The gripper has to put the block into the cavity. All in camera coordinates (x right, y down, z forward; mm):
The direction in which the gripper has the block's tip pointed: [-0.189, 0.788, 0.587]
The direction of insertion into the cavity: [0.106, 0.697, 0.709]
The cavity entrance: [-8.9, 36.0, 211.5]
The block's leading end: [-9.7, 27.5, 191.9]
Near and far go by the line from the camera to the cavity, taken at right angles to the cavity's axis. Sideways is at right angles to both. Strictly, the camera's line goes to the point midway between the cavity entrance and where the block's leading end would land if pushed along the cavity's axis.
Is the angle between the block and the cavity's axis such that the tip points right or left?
left
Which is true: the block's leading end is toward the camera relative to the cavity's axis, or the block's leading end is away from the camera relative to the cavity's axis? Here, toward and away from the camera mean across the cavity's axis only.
toward
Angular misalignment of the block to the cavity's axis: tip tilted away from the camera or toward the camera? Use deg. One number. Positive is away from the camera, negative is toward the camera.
-5
